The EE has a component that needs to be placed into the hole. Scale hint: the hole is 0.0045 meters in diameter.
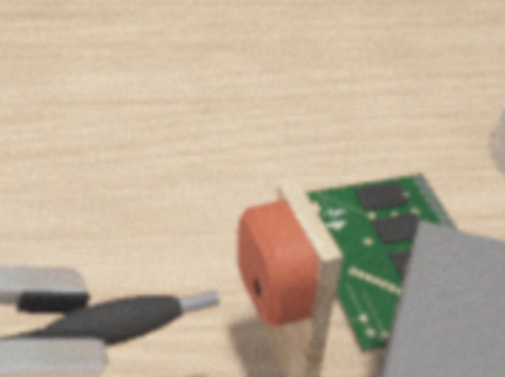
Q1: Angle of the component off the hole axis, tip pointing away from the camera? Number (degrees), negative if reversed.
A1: 0
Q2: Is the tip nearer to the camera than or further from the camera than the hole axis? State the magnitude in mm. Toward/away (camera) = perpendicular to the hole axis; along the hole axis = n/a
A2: Hard to tell from this view: probably between 7.0 mm nearer and 3.0 mm further. I'd look again from closer, or from another side.
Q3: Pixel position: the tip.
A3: [217, 297]
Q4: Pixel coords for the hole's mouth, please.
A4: [257, 287]
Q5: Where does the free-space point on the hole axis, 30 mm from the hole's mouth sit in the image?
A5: [126, 318]
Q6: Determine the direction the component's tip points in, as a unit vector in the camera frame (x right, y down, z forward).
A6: [0.96, -0.21, 0.21]
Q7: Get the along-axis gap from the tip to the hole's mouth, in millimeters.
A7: 9.3
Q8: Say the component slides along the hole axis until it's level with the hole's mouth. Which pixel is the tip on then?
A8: [257, 287]
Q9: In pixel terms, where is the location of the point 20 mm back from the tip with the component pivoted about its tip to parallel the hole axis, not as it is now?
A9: [129, 318]
